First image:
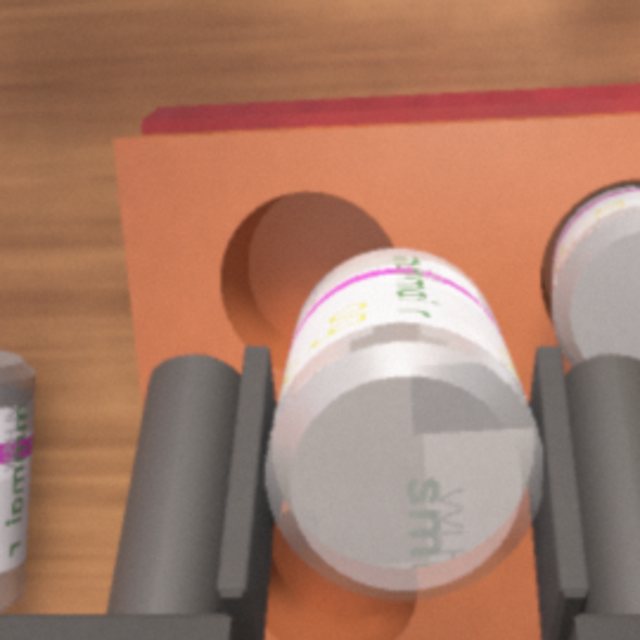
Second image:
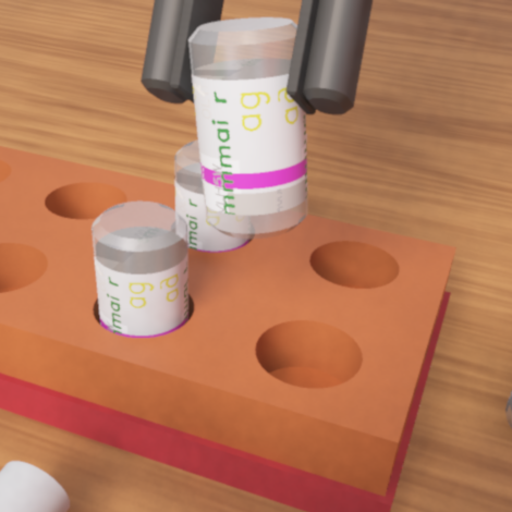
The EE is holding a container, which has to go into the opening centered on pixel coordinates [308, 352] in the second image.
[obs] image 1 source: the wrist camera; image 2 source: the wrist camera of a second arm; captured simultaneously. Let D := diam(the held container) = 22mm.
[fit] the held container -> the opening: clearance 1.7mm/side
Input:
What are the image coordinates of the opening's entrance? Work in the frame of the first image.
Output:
(311, 286)

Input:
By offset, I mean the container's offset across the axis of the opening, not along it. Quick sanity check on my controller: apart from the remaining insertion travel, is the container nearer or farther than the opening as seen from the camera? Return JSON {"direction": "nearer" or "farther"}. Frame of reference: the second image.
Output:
{"direction": "farther"}

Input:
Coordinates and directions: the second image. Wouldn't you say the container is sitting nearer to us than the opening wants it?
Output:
No

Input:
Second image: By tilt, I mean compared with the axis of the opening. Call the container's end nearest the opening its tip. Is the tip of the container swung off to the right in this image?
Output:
Yes.

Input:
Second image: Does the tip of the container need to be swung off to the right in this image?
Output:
No.

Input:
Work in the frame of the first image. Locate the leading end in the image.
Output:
(396, 344)

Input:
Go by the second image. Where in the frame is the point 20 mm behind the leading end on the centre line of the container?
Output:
(251, 130)

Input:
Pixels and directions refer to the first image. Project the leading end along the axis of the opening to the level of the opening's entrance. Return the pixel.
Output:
(425, 298)

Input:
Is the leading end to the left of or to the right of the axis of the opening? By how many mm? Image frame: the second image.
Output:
14.3 mm left

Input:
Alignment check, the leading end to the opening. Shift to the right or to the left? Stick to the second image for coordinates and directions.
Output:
right

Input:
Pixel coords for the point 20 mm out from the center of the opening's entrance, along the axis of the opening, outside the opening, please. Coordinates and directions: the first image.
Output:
(277, 313)

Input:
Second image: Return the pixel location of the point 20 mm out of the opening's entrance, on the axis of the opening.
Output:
(317, 281)

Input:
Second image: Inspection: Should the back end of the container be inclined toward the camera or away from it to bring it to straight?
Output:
The back end should be inclined 6° toward the camera.

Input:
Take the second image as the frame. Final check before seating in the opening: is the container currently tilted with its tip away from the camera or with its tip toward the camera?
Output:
It is tilted with its tip 6° toward the camera.

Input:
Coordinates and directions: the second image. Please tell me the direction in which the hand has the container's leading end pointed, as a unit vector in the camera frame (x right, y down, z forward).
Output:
[0.06, 0.86, 0.50]

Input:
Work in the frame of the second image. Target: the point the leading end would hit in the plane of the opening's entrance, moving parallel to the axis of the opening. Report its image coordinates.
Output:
(250, 330)

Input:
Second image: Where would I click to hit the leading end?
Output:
(257, 222)

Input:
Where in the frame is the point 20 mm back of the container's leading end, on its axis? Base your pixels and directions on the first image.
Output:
(400, 403)
